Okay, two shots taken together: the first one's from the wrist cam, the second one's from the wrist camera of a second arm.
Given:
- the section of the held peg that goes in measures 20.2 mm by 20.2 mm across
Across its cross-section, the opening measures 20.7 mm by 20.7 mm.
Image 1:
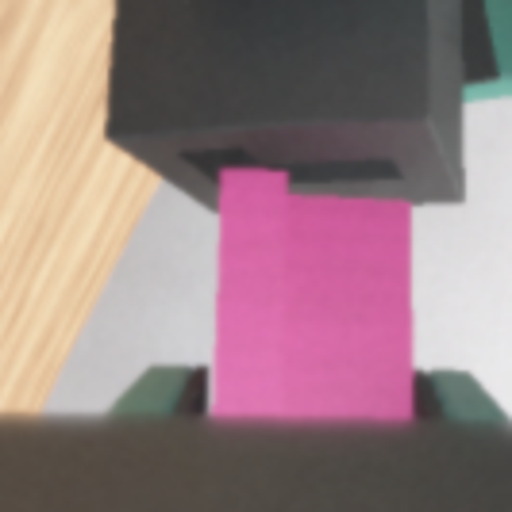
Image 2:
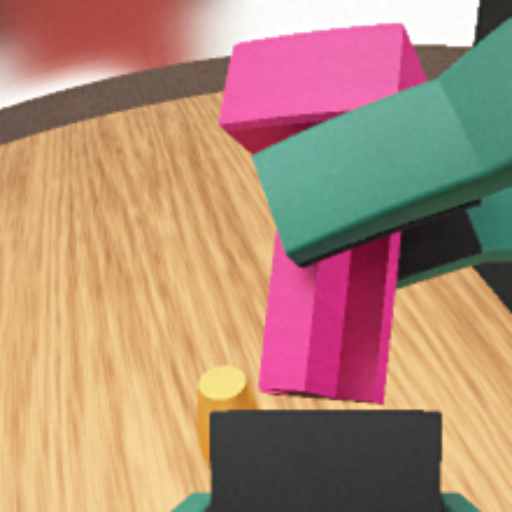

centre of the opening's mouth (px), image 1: [302, 173]
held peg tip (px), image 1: [313, 208]
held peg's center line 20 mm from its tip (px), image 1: [310, 388]
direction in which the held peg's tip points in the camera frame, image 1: [0.02, -0.99, 0.11]
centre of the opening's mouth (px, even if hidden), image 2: [325, 414]
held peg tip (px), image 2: [306, 394]
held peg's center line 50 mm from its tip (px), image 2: [338, 113]
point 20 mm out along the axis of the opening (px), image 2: [325, 292]
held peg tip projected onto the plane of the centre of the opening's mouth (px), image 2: [306, 414]
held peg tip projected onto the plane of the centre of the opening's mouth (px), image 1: [314, 181]

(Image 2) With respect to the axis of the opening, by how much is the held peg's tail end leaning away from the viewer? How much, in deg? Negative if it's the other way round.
-2

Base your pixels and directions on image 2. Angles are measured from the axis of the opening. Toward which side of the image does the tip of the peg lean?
Left

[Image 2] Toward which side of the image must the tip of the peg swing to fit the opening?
Right

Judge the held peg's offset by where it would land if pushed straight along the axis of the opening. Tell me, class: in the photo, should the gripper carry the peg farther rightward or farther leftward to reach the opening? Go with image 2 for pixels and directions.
It should carry it farther rightward.

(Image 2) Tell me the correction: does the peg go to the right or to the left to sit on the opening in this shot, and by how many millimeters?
To the right, 3 millimeters

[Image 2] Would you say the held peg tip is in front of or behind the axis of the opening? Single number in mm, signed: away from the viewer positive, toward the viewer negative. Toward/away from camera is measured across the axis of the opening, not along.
0

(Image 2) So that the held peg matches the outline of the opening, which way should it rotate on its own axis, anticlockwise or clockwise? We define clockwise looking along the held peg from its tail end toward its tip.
anticlockwise

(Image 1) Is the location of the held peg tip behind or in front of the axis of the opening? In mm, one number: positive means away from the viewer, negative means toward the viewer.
3

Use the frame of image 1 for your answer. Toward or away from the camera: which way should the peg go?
Toward the camera
